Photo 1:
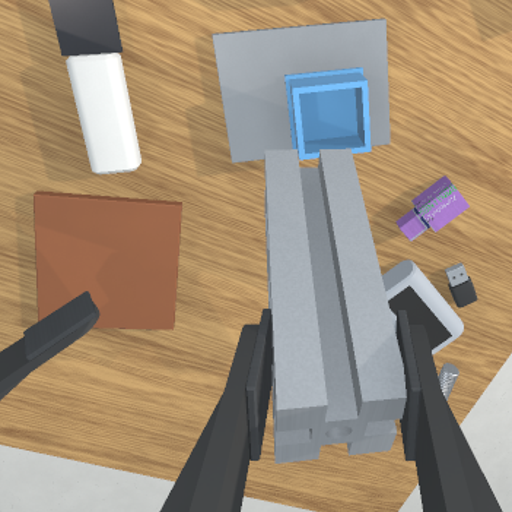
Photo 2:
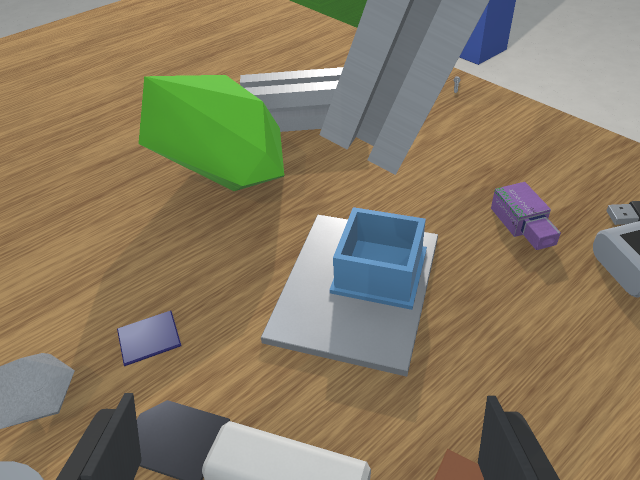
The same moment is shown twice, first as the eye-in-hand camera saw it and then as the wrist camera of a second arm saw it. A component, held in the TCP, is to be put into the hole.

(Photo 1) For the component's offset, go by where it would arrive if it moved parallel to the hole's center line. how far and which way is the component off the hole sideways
19.7 mm left
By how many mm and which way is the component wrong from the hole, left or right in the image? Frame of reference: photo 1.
19.7 mm left
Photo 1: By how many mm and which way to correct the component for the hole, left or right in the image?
19.7 mm right
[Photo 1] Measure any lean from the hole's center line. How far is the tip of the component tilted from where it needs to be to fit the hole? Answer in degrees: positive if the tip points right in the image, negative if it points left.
+7°
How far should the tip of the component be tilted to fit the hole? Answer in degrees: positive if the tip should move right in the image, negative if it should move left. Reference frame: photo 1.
-7°
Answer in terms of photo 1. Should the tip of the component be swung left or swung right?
It should be swung left.
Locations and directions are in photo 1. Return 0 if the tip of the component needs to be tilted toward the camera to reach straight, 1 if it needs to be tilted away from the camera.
1
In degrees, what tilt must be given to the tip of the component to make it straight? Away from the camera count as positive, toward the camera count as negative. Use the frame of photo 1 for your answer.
+19°
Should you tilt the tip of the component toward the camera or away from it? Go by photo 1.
away
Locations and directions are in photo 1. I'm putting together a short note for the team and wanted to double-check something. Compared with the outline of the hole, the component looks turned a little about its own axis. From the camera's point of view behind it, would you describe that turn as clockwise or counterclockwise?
Clockwise
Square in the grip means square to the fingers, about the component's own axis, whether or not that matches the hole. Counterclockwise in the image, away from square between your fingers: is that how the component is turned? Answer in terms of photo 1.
No
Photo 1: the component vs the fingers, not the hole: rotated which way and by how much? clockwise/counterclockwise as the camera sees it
clockwise, 5°
